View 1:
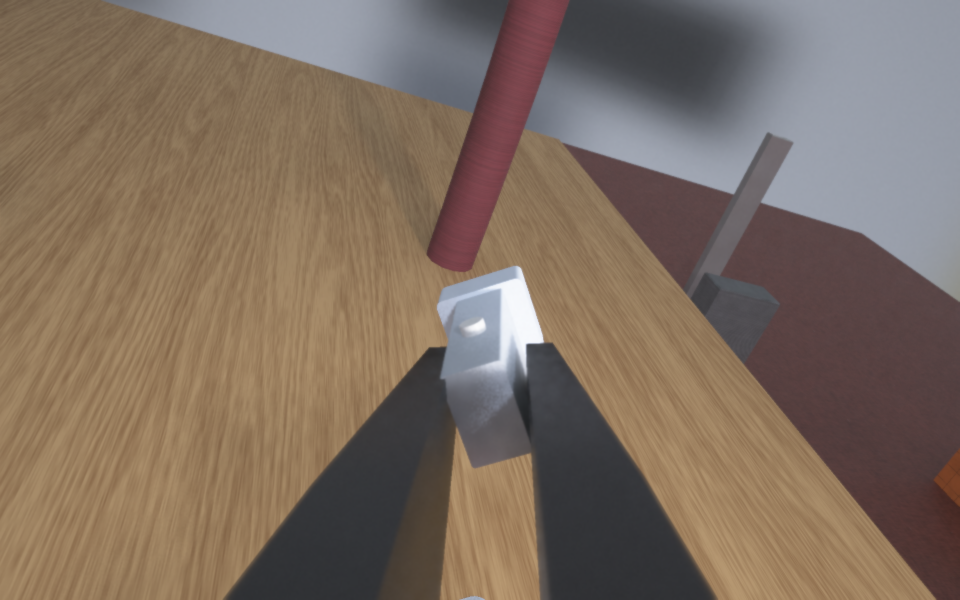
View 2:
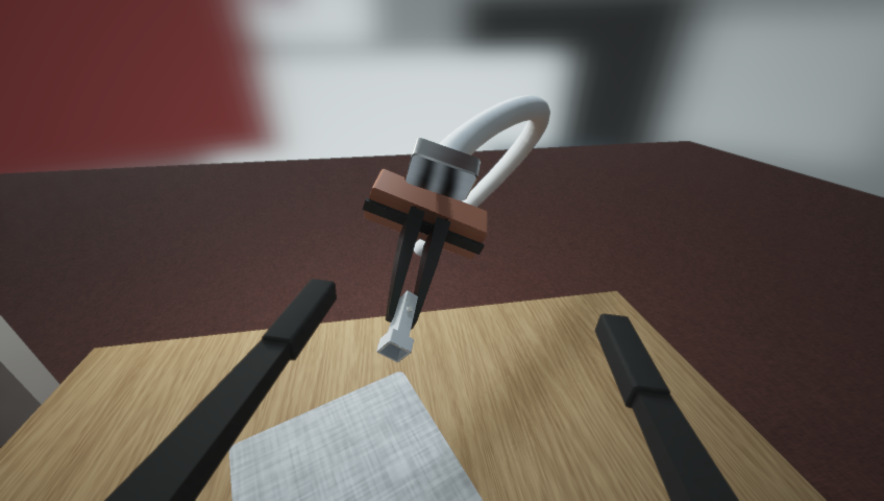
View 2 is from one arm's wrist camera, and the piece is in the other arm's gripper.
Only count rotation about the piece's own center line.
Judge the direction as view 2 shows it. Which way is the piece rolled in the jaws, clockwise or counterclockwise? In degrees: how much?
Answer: 15 degrees clockwise

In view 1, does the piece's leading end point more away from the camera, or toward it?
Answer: Away

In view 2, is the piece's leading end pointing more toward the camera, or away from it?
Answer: Toward

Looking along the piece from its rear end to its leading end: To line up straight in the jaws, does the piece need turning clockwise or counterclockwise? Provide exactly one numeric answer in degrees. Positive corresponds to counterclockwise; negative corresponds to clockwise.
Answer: -15

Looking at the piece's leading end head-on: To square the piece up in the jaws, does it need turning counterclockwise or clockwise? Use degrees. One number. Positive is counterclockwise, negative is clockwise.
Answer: 15
